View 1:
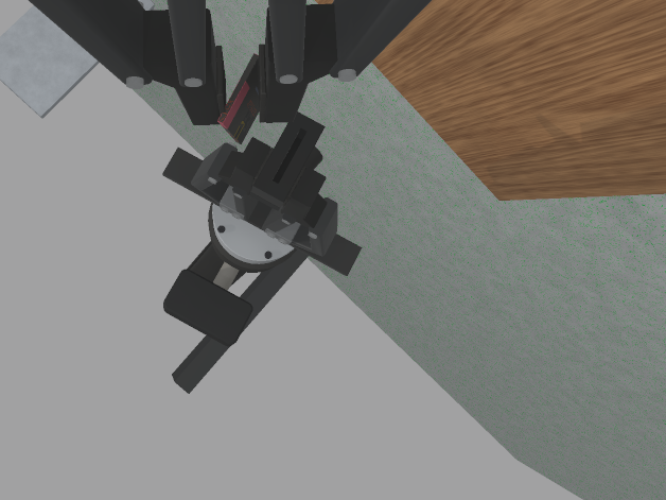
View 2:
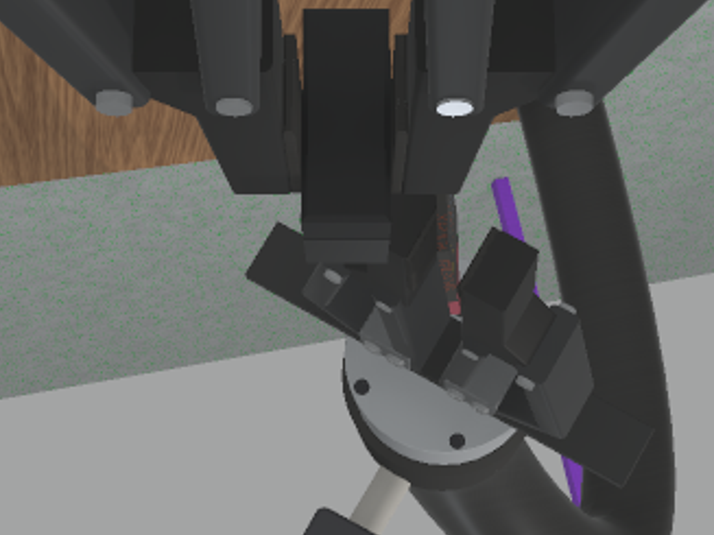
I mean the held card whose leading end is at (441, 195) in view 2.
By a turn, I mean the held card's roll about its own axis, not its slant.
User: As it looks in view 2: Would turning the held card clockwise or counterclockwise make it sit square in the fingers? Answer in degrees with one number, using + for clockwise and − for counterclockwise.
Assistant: 31

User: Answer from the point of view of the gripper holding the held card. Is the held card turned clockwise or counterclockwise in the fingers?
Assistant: Clockwise
